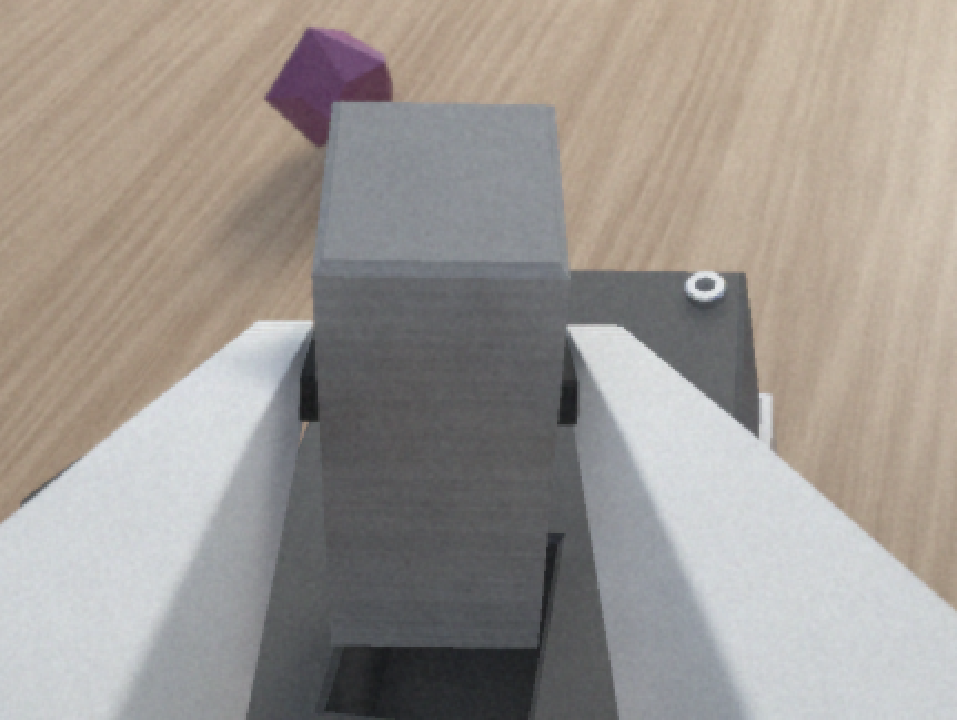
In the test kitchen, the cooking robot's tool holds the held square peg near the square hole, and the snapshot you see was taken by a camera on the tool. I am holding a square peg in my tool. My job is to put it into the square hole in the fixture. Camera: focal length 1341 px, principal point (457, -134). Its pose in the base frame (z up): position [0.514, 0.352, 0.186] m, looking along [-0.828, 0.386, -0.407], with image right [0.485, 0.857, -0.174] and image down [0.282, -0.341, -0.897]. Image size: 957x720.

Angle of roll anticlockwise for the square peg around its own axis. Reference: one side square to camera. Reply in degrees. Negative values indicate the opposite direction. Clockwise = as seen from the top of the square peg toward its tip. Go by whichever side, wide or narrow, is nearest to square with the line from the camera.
0.0
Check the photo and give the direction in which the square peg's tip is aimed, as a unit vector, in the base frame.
[-0.20, -0.11, -0.97]
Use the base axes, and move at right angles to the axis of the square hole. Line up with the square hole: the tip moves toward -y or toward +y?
-y
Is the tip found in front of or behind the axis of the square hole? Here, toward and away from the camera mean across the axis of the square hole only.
Behind
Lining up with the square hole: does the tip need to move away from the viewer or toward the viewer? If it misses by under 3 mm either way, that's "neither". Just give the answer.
Toward
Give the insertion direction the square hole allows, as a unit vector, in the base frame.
[0.00, 0.00, -1.00]
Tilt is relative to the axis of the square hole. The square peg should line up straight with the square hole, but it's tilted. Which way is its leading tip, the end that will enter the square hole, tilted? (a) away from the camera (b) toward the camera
a
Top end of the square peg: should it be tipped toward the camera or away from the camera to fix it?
away
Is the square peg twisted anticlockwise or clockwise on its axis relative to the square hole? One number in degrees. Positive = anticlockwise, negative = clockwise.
+11.8
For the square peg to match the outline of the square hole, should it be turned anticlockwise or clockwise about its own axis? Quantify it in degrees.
11.8° clockwise
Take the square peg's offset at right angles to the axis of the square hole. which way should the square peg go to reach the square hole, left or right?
left
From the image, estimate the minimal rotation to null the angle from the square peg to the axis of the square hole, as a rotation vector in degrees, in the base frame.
[6, -11, 0]
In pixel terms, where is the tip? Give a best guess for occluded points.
(436, 553)
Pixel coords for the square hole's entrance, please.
(445, 619)
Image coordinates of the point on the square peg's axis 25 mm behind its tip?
(438, 417)
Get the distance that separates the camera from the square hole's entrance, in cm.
18.1 cm
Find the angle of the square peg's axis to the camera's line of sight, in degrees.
31.8
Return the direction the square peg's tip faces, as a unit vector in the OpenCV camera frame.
[-0.02, 0.86, 0.52]
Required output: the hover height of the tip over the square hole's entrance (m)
0.0063
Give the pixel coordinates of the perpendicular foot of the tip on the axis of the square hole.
(435, 582)
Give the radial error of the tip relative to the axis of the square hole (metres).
0.0039
